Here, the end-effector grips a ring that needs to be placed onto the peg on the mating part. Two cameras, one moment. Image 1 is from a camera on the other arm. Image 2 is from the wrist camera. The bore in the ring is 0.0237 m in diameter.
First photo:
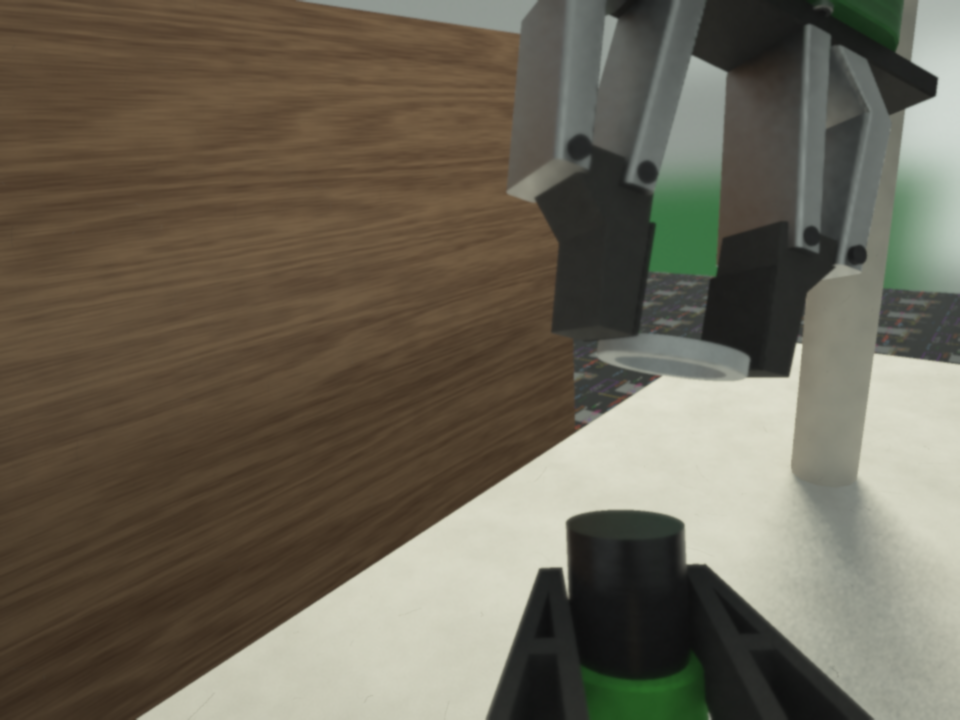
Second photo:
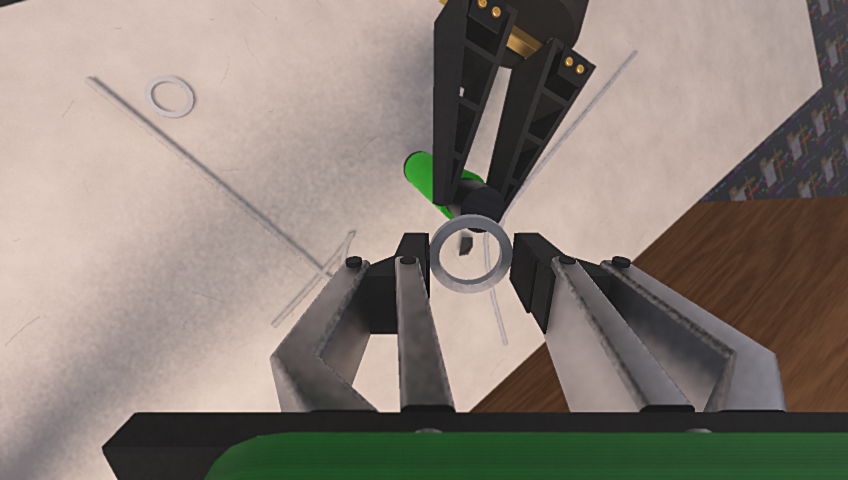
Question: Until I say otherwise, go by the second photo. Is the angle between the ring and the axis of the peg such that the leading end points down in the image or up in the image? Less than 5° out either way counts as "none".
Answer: none
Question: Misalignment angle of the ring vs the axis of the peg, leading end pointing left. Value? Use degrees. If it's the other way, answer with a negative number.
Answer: -14
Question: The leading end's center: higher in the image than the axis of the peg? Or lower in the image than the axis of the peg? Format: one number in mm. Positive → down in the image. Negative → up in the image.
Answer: 7
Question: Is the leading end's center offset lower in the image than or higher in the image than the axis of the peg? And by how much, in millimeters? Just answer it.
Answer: 7 mm lower
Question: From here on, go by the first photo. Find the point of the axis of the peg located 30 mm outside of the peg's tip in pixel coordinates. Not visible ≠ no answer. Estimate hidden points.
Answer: (617, 370)
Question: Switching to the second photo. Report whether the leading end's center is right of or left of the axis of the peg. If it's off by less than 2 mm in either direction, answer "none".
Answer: left
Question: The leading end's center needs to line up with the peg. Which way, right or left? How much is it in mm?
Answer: 18 mm right
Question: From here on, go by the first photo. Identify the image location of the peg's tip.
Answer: (624, 523)
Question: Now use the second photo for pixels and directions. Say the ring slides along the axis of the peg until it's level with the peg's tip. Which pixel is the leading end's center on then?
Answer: (445, 228)
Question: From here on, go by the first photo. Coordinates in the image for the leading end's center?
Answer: (668, 367)
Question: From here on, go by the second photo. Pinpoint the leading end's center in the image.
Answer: (469, 252)
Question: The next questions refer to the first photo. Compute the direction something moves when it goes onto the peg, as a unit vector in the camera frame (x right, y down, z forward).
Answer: [0.04, 1.00, -0.01]
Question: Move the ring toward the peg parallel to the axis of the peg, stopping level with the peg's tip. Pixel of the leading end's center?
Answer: (674, 504)
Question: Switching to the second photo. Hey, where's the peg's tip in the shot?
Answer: (482, 210)
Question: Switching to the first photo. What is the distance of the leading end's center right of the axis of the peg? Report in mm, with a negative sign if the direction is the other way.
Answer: 10
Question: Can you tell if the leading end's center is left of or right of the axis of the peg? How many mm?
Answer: 10 mm right
